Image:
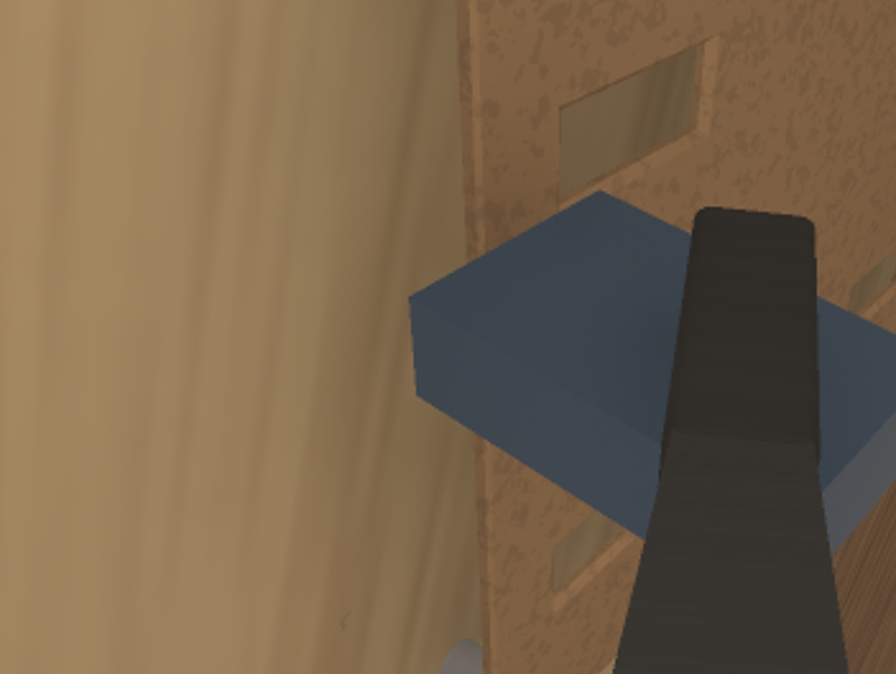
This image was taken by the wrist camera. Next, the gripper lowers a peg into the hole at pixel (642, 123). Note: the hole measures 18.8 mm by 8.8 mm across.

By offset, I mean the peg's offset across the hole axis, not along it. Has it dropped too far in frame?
Yes
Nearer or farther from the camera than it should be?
nearer
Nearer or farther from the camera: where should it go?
farther
